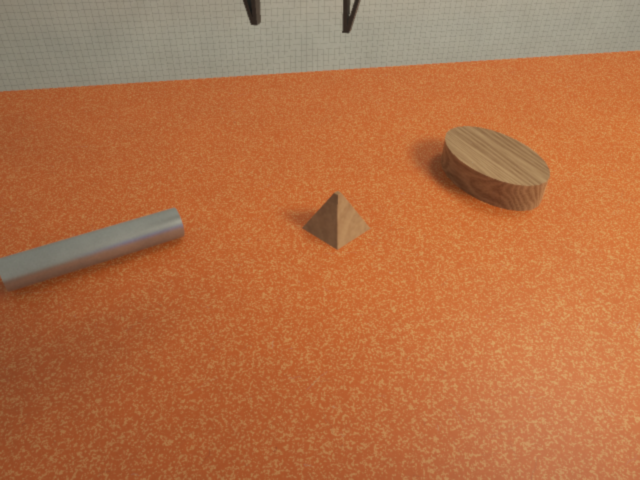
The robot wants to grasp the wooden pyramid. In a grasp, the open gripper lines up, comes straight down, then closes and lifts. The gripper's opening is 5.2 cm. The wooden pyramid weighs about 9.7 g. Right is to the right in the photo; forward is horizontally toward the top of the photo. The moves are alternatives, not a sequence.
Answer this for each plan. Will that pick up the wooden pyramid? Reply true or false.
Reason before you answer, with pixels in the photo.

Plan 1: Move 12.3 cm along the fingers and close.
Open fingertips: (268, 195) and (336, 205)
Their height above the table: 2.1 cm
Way in: a finger hits the wooden pyramid at (341, 193).
Answer: false

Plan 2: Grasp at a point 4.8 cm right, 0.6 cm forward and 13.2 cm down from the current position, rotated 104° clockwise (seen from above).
Open fingertips: (351, 224) and (378, 190)
Their height above the table: 1.2 cm
Way in: a finger hits the wooden pyramid at (347, 223).
Answer: false
